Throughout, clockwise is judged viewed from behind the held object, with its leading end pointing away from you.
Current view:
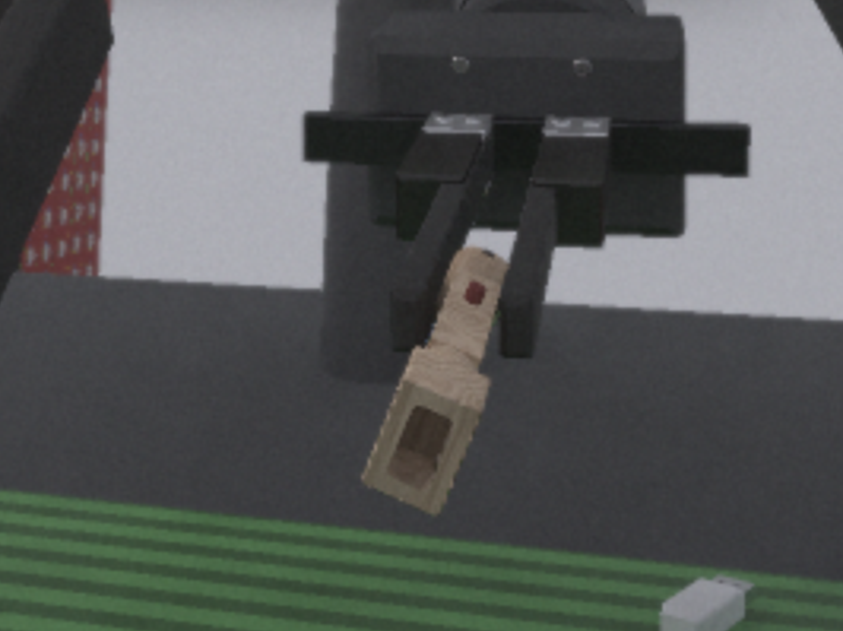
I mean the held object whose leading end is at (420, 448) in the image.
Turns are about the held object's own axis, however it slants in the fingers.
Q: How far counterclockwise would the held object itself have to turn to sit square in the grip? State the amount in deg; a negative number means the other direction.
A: -22

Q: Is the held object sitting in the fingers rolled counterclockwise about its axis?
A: yes
